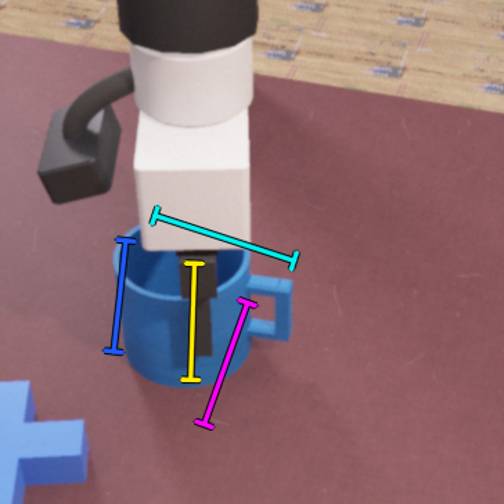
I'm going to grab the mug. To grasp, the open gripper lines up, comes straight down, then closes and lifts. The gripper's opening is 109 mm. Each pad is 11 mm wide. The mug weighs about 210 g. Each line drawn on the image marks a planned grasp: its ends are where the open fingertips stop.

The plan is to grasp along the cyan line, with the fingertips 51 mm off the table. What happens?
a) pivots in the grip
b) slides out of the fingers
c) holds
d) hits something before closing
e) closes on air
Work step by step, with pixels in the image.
Open fingertips: (154, 215) and (294, 260)
Way in: clear.
Between the pads: nothing. They close 7 mm to the side of it.
Answer: e
